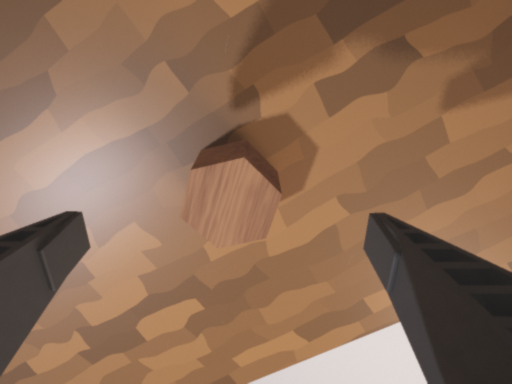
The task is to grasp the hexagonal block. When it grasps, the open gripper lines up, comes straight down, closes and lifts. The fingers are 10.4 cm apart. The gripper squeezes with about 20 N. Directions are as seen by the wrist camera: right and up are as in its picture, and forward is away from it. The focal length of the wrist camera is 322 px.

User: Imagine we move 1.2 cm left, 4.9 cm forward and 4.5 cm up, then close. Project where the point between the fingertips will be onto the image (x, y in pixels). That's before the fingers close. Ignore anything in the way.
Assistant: (213, 134)

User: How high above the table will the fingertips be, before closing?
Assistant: 2.0 cm

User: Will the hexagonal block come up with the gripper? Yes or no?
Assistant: No
